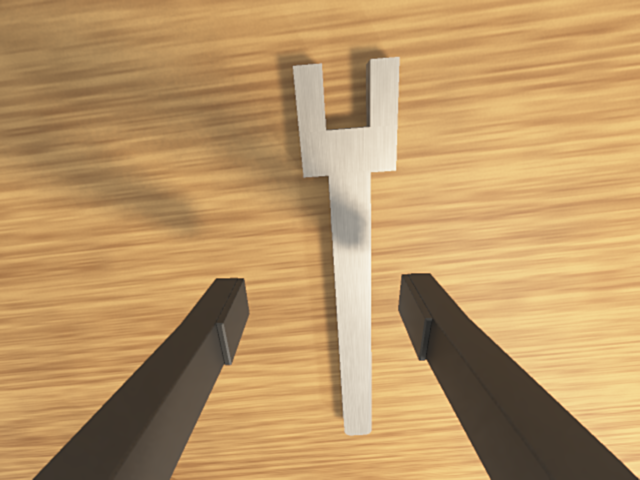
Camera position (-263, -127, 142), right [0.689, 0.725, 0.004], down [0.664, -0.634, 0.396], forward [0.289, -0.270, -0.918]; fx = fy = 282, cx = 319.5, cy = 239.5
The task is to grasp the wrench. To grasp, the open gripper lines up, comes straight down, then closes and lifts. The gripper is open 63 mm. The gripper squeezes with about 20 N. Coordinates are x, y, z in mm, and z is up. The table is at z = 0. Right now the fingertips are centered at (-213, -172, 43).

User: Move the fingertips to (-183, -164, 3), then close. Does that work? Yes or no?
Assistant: Yes
